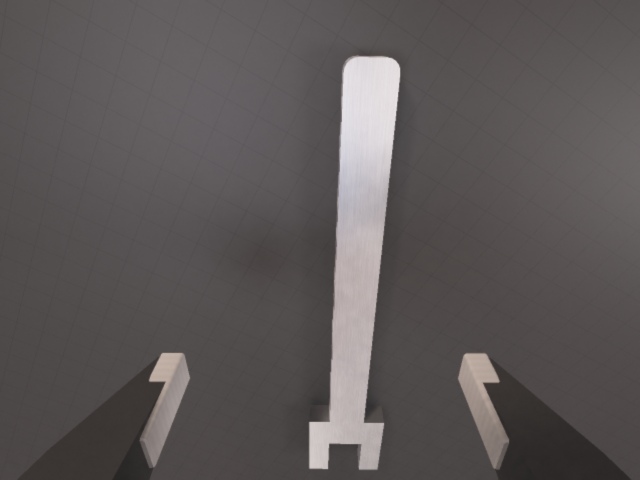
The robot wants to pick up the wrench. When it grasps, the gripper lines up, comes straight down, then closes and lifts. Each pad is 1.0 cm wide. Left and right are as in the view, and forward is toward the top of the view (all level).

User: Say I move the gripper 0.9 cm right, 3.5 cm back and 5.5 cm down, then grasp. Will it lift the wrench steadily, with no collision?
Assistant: Yes

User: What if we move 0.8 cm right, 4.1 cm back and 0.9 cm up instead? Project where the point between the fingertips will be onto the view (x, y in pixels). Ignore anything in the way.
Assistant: (342, 461)

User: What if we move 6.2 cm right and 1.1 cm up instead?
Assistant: (511, 392)

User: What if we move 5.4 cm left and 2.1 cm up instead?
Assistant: (151, 416)

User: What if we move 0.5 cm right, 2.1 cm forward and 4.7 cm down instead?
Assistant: (336, 250)

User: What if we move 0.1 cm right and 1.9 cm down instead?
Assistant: (327, 330)

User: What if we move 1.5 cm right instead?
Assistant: (364, 366)

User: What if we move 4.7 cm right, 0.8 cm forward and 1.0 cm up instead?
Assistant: (466, 371)
